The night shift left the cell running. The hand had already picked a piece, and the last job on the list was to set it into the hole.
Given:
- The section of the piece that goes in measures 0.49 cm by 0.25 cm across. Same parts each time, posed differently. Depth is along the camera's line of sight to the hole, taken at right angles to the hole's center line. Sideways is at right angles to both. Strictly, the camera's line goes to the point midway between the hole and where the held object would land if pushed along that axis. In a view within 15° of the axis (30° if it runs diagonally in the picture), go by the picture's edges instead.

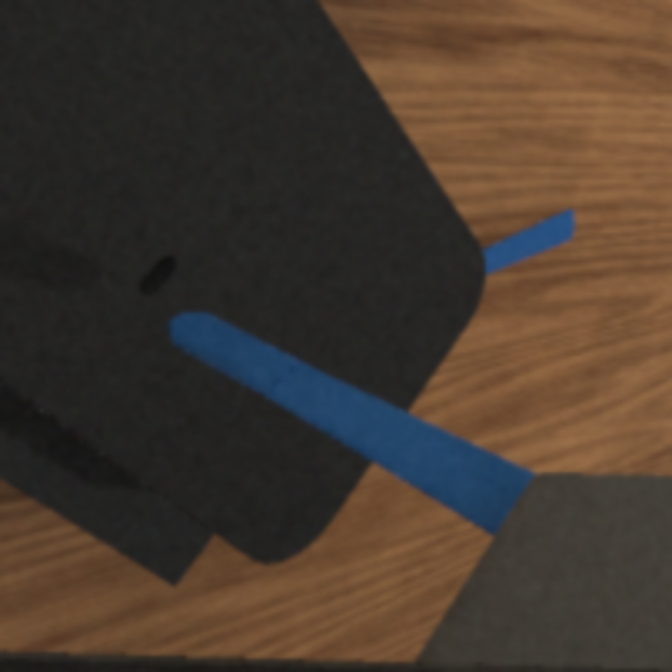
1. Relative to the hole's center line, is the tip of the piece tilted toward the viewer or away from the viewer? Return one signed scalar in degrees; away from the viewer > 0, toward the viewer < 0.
-0.2
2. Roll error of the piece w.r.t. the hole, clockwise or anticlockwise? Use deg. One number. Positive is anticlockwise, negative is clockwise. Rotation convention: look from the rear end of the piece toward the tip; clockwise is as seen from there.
-24.8
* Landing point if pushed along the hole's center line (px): [127, 293]

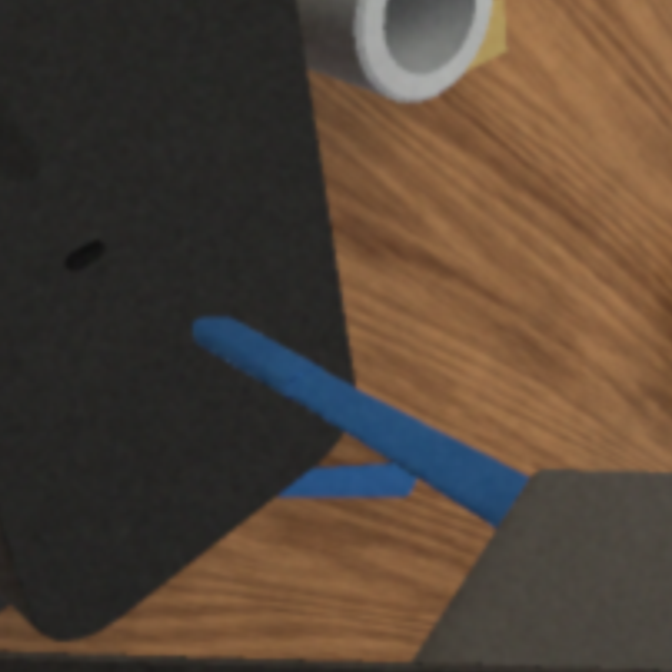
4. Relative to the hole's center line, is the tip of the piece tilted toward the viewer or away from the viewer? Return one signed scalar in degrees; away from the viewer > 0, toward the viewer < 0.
+2.7
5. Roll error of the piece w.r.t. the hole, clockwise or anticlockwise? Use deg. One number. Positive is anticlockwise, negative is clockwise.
-15.2
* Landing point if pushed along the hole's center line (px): [84, 255]

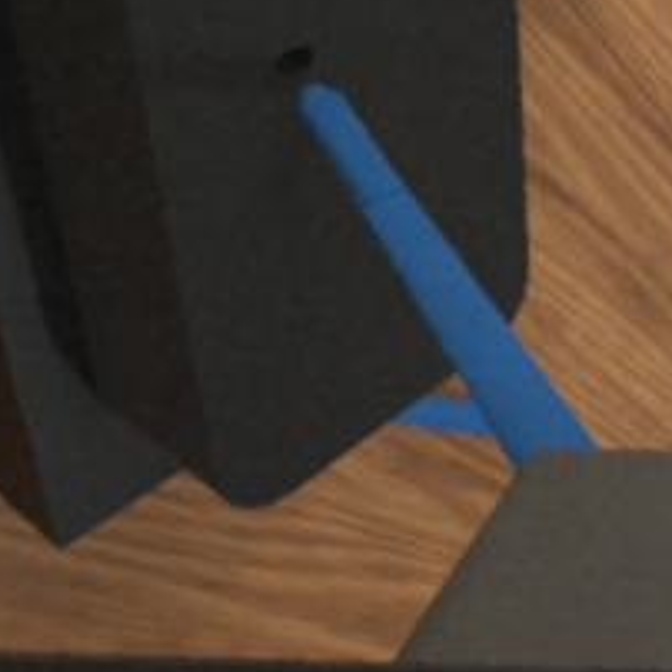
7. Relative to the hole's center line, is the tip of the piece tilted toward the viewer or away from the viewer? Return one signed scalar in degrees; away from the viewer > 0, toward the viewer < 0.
+0.2
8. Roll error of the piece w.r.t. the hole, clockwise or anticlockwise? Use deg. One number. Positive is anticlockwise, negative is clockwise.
+5.1
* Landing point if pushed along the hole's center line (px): [299, 85]

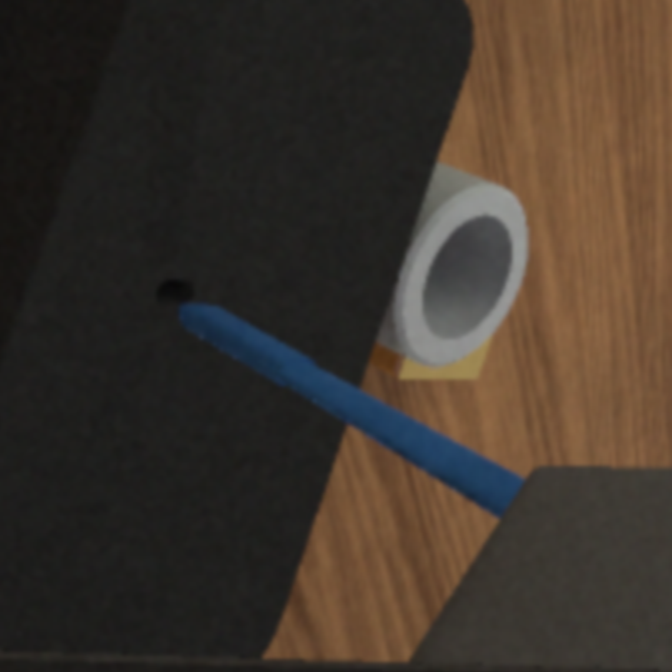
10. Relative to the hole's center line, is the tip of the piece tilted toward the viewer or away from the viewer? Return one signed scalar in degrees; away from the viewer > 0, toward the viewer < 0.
0.0
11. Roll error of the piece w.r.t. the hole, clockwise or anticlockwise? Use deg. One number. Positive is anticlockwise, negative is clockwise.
+3.8
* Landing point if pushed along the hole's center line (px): [156, 291]

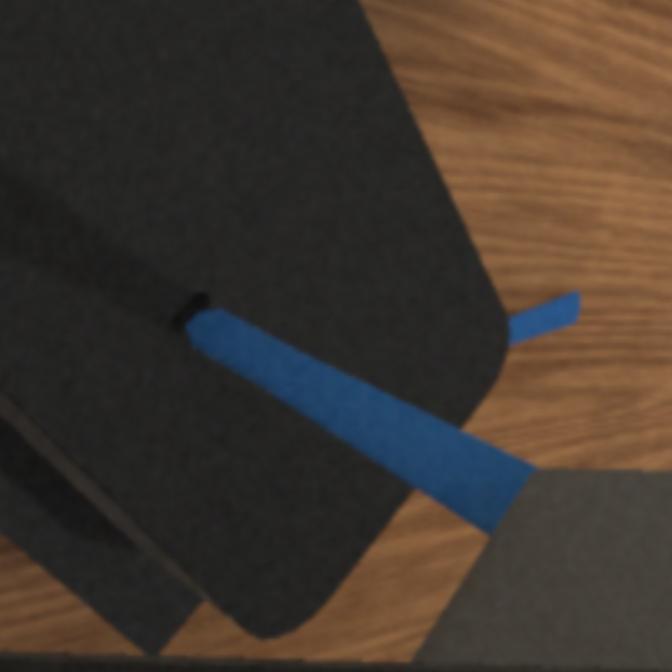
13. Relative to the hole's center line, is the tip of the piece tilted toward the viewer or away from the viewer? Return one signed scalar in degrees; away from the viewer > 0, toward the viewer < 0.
+1.9
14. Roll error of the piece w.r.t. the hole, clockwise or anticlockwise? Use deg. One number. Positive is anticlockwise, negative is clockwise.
-0.7
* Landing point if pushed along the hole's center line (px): [194, 320]

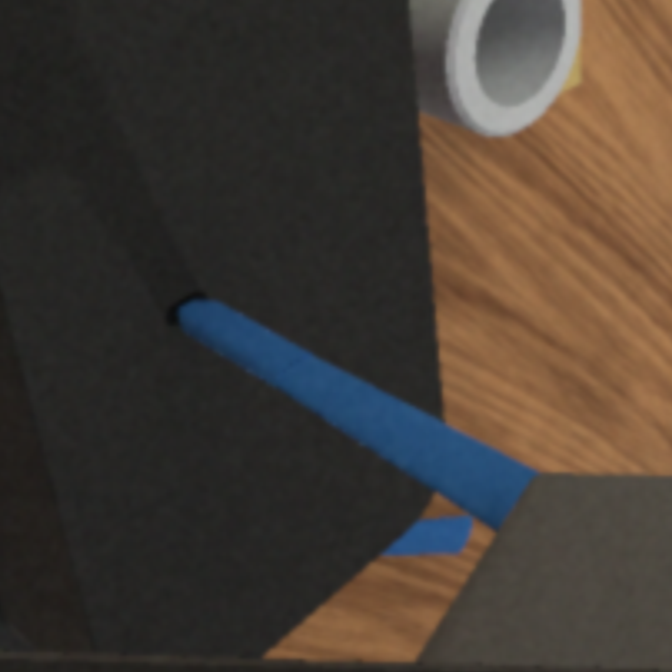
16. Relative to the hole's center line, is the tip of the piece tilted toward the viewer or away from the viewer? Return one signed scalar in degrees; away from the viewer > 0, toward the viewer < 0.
0.0
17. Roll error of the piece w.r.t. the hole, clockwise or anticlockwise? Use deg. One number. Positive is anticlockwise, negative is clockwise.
0.0
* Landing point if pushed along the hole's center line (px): [186, 308]

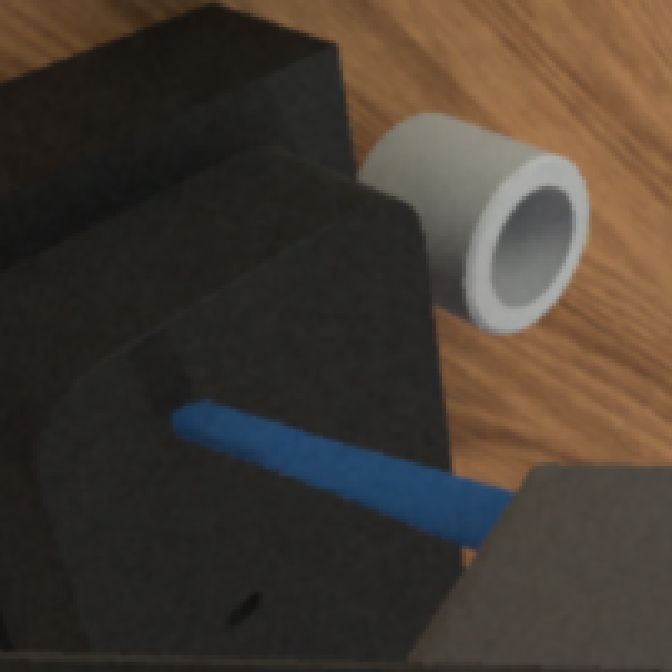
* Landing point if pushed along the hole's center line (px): [177, 413]

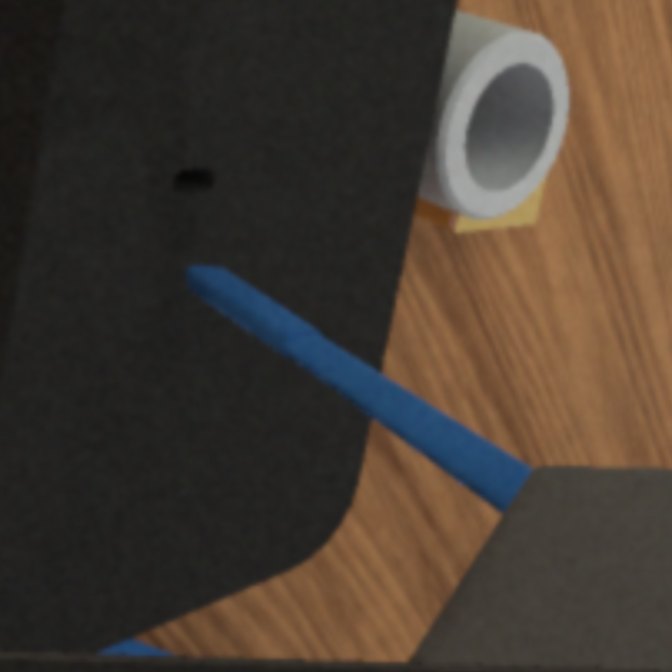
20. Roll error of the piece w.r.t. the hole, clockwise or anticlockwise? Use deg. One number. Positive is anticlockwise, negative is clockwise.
-1.0
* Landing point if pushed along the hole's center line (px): [180, 263]
